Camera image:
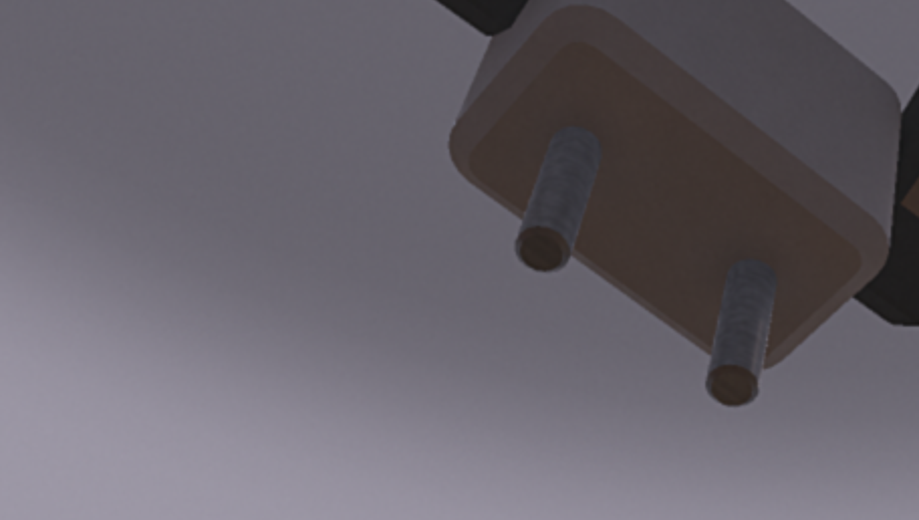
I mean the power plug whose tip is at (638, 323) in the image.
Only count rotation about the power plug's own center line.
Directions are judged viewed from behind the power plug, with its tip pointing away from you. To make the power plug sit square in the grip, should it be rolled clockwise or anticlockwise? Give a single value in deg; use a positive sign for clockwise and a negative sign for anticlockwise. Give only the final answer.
+2
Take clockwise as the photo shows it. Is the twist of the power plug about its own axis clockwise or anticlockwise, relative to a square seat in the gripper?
Clockwise
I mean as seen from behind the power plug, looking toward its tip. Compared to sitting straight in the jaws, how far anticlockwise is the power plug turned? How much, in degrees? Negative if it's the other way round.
+2
